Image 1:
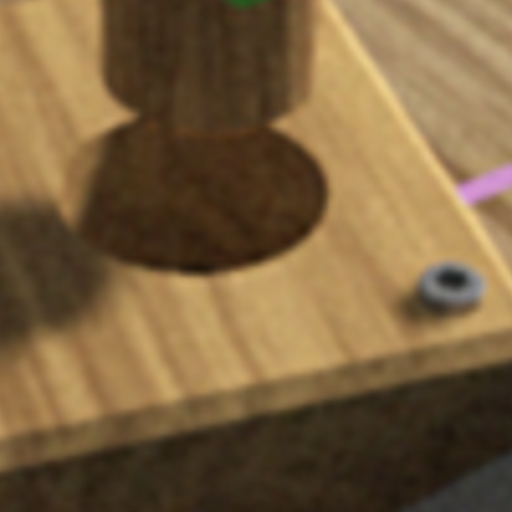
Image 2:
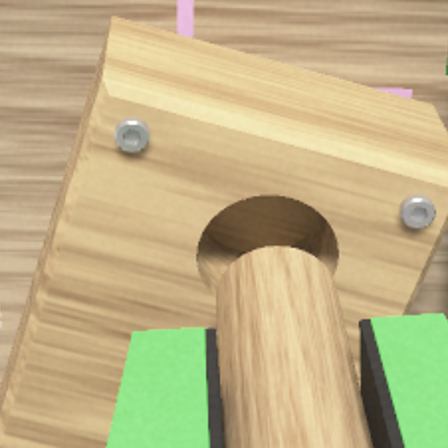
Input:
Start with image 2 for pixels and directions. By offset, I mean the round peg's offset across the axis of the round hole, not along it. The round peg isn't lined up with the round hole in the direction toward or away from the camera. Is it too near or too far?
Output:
Too near
